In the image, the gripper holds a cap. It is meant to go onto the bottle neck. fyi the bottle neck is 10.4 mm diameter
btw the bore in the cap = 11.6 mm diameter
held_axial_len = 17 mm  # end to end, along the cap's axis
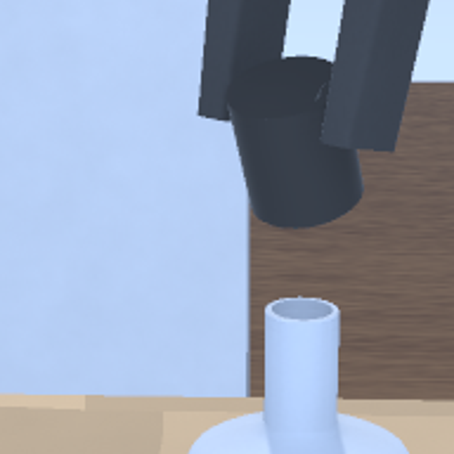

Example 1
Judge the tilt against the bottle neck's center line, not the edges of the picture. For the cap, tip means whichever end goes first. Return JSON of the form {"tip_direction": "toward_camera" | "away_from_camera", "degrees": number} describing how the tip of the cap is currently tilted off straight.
{"tip_direction": "away_from_camera", "degrees": 16}

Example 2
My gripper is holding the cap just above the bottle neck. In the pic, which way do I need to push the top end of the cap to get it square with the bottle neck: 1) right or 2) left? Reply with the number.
1

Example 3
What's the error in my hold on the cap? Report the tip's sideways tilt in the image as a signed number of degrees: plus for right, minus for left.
11°
